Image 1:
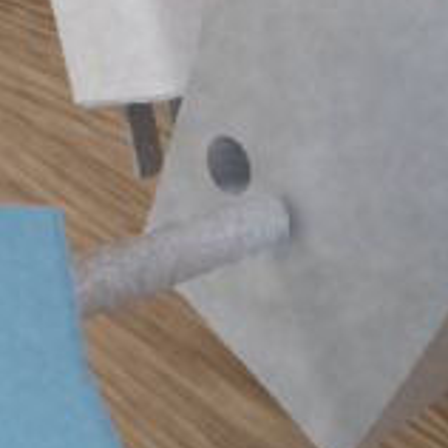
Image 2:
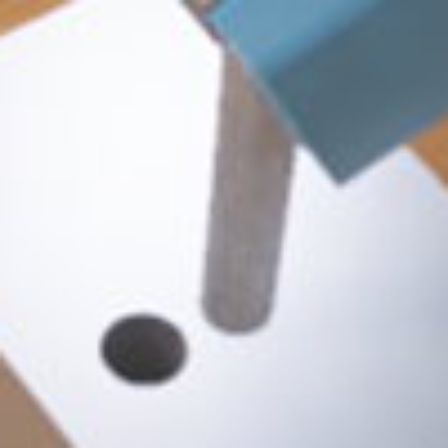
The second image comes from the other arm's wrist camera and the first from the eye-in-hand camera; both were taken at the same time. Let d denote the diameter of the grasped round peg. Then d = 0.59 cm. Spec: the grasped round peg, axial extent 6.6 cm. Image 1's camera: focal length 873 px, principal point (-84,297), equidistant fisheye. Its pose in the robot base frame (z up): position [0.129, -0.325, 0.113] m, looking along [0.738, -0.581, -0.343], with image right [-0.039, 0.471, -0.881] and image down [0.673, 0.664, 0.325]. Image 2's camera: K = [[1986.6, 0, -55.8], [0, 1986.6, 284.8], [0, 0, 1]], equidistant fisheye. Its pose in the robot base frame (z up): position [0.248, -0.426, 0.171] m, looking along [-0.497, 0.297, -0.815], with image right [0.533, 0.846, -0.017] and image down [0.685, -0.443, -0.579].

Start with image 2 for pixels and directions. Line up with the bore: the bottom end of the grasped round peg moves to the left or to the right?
left
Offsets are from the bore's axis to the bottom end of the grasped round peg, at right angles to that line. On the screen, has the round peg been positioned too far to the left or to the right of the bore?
It has been positioned too far to the right.
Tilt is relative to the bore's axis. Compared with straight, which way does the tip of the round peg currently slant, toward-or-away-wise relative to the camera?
Away from the camera
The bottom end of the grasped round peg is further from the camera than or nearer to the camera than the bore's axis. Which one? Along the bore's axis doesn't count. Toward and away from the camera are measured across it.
further
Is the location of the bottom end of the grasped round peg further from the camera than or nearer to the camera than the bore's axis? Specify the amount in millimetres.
5 mm further
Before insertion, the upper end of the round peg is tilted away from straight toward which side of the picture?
Left
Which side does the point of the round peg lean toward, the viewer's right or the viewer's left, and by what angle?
The viewer's right, 2°
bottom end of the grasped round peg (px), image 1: (273,218)
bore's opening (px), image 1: (228,166)
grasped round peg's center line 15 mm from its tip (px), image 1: (164,257)
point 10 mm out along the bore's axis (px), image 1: (162,189)
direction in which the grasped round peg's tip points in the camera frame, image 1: [0.91, -0.30, 0.29]
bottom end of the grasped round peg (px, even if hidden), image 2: (235,306)
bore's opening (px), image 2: (144,349)
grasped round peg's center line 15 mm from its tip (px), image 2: (249,194)
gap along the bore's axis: 0 mm
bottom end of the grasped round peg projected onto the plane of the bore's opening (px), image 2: (235,309)
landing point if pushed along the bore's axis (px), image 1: (275,217)
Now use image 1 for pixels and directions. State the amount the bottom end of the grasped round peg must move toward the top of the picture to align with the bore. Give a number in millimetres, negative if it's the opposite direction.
7
